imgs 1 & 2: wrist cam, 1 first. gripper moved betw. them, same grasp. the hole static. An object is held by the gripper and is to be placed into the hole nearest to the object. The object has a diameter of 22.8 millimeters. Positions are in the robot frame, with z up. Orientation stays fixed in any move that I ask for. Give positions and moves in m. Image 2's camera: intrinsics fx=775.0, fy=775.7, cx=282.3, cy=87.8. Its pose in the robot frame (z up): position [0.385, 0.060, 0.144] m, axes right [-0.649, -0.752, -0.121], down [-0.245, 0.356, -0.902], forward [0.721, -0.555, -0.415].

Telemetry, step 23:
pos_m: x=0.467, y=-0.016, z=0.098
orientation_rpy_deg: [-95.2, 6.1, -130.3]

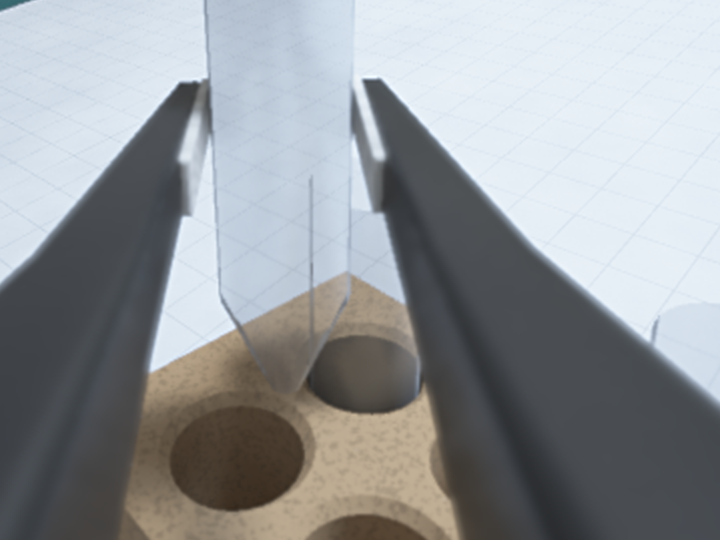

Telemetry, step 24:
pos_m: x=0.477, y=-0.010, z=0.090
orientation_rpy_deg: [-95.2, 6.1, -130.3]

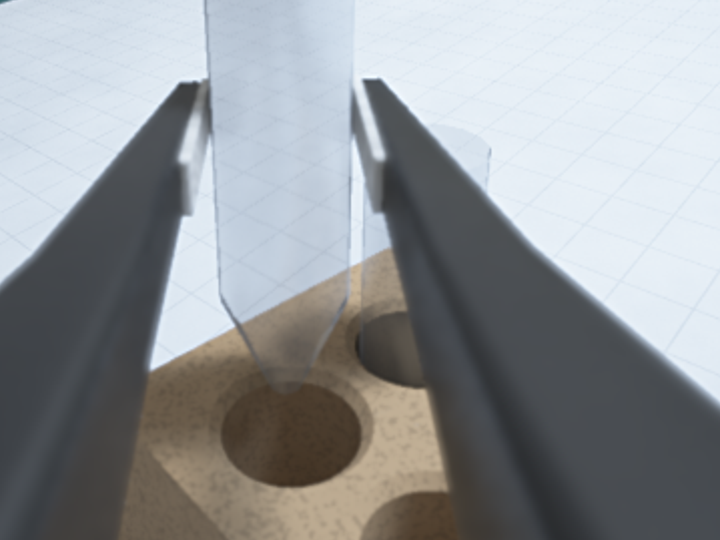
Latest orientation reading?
[-95.2, 6.1, -130.3]

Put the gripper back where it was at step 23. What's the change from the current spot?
x=-0.010, y=-0.006, z=0.008

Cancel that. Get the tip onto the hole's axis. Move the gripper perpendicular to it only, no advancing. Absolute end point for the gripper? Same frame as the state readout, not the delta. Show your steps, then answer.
Now at x=0.477, y=-0.010, z=0.090
Move by x=-0.007, y=0.005, z=0.001
x: 0.477 - 0.007 = 0.470
y: -0.010 + 0.005 = -0.005
z: 0.090 + 0.001 = 0.091
Final answer: x=0.470, y=-0.005, z=0.091
